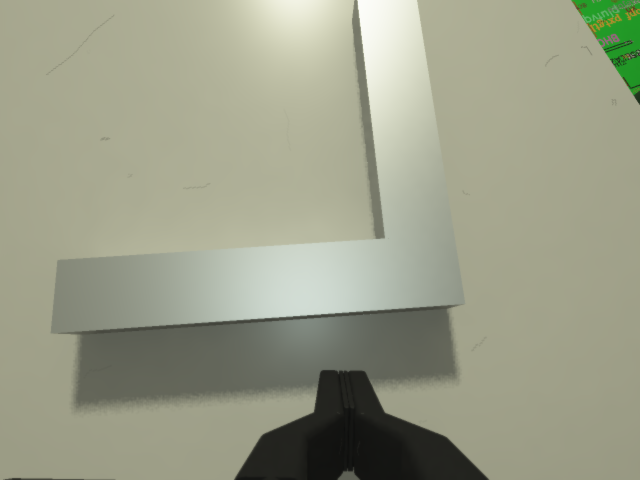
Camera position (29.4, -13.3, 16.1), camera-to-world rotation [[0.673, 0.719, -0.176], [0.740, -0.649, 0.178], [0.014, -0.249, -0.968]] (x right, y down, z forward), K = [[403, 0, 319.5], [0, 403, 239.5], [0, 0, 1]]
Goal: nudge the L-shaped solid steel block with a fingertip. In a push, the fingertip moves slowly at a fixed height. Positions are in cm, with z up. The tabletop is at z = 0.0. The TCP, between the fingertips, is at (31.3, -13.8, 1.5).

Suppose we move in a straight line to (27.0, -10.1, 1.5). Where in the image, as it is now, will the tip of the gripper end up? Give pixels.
(335, 238)

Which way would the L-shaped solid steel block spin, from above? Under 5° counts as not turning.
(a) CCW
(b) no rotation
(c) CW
b
